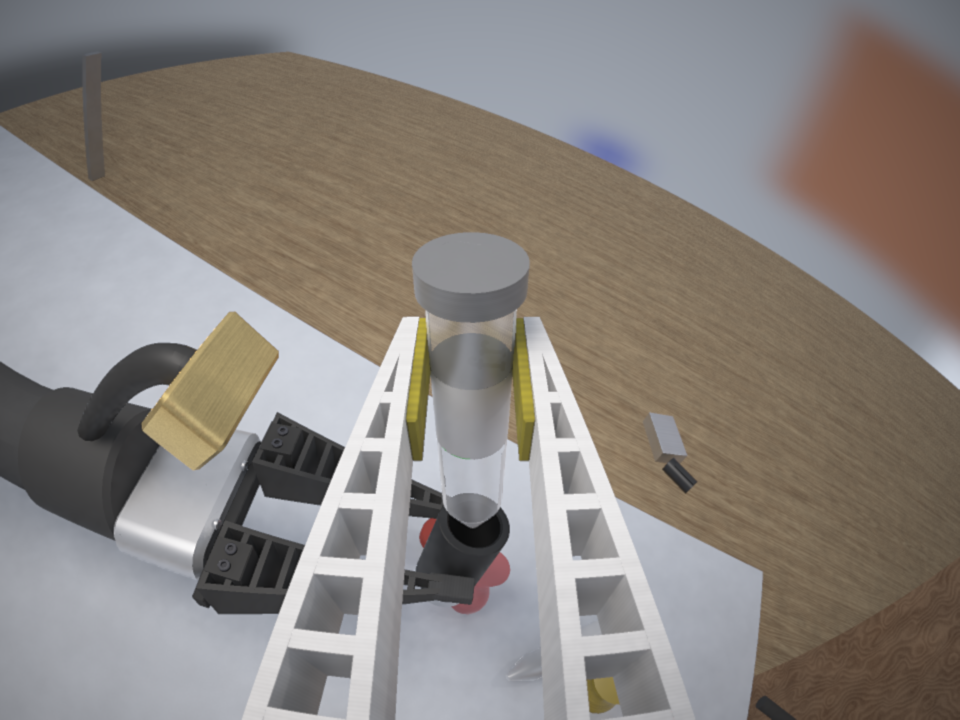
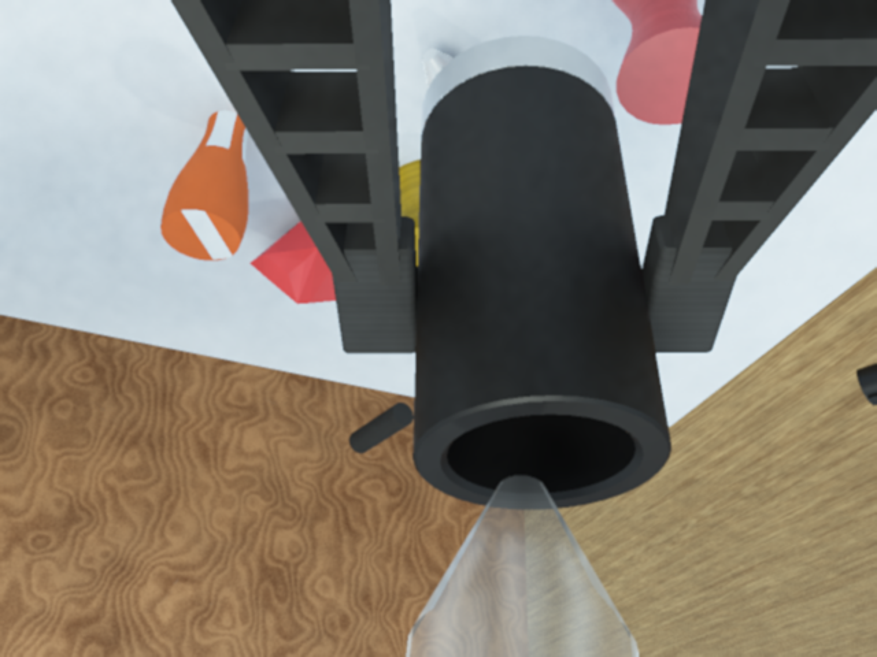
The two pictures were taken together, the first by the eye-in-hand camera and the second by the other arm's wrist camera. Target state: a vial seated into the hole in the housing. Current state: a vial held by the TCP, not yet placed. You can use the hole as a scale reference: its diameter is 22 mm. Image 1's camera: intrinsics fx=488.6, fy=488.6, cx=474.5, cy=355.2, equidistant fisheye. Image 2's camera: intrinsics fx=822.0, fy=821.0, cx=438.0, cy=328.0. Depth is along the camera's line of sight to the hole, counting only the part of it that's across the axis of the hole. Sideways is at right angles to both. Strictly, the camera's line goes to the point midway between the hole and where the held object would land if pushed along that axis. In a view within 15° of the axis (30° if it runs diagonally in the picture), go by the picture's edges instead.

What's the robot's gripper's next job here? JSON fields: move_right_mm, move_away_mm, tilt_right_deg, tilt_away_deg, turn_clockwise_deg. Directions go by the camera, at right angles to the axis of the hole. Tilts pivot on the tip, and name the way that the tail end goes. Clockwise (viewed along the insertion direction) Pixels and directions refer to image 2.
{"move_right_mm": 2.4, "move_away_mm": 2.4, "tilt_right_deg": 2, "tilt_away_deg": 16, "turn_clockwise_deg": 0}
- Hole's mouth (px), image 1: [475, 522]
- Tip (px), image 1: [472, 521]
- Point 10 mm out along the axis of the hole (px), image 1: [482, 510]
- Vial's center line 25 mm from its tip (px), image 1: [472, 488]
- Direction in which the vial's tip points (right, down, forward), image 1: [0.00, 0.74, 0.67]
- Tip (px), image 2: [521, 491]
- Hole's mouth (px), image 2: [540, 462]
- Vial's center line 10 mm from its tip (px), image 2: [521, 568]
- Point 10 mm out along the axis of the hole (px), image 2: [546, 545]
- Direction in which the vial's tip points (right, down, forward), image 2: [0.08, -0.64, 0.76]
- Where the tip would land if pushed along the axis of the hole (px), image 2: [519, 454]
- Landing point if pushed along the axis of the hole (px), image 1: [469, 527]
